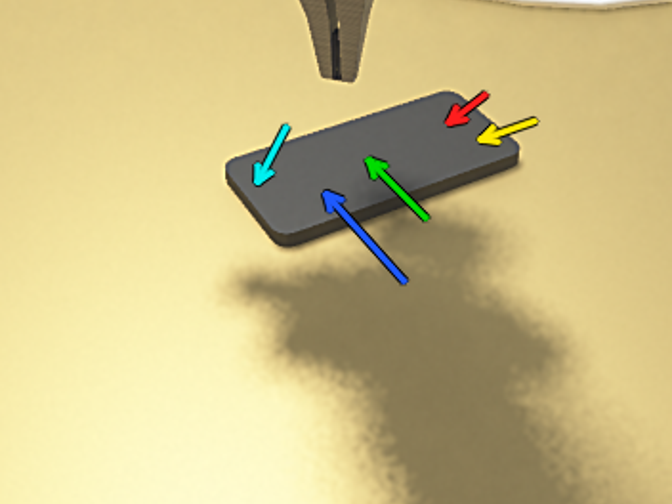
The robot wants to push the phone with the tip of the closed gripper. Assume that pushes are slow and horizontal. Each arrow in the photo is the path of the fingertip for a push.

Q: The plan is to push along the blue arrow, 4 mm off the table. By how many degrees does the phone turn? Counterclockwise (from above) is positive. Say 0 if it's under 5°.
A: -18
